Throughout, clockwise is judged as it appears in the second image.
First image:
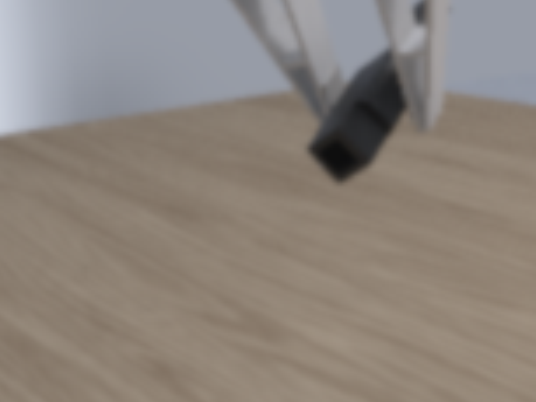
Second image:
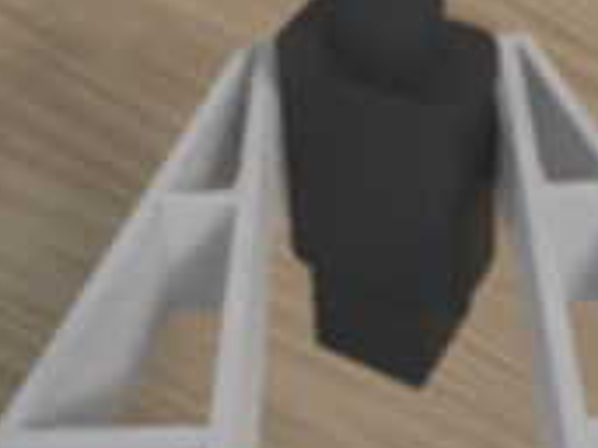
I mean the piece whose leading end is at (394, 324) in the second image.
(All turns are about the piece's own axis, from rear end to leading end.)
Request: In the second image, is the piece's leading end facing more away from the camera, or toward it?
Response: Away
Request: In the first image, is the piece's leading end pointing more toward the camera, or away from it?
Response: Toward
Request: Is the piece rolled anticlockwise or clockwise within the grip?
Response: Clockwise
